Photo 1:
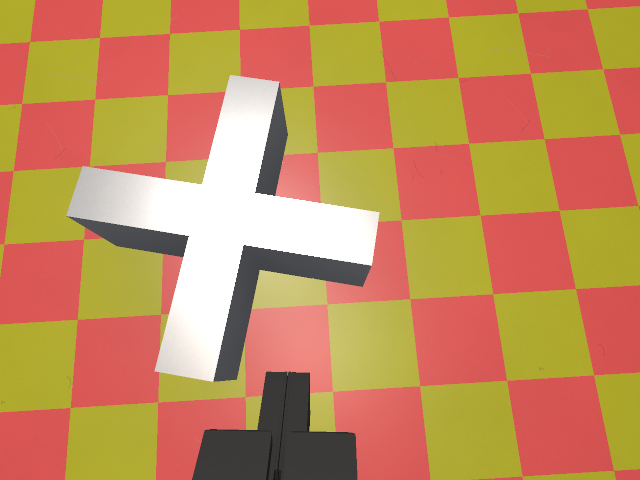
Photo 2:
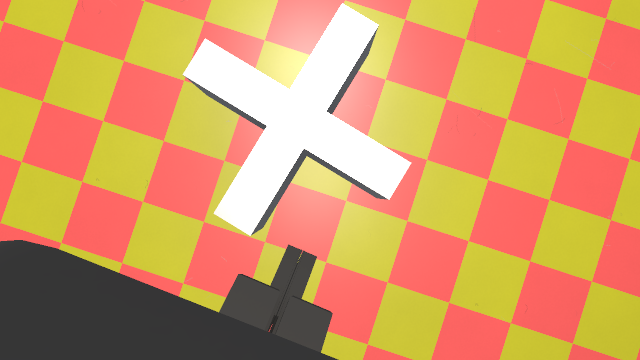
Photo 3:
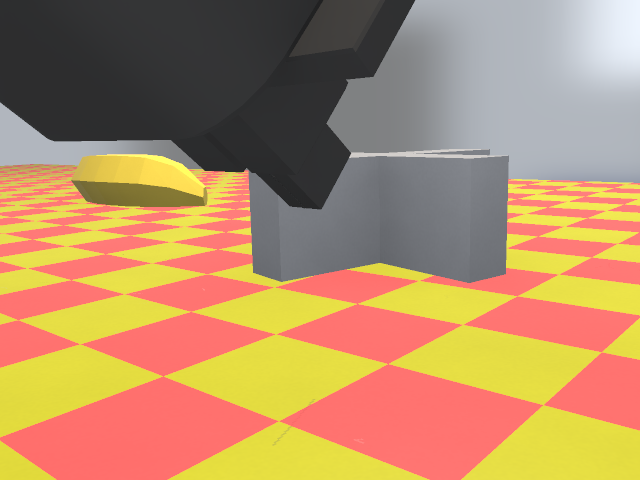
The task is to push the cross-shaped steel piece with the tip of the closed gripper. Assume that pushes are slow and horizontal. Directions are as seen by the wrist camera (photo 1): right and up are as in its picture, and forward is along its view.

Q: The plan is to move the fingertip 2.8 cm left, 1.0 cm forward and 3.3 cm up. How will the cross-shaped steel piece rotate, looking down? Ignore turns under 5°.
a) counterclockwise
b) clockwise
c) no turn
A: b
